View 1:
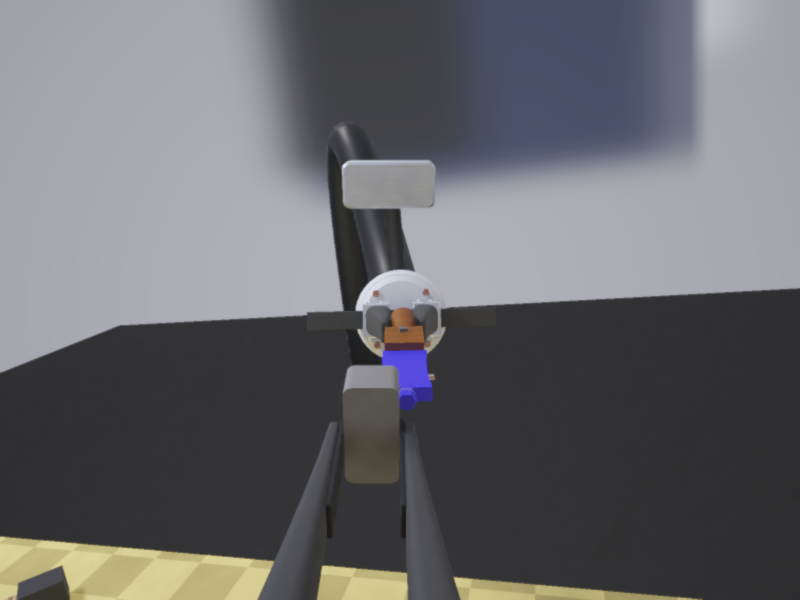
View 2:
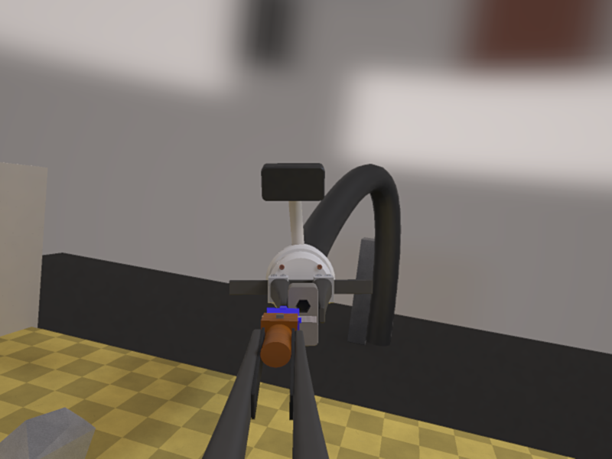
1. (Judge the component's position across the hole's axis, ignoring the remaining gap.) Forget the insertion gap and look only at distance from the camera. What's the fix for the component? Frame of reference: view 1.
Move it toward the camera.
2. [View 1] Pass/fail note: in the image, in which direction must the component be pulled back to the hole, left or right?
Left
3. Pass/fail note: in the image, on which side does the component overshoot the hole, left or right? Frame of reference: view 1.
Right
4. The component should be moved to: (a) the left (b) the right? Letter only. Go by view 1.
a
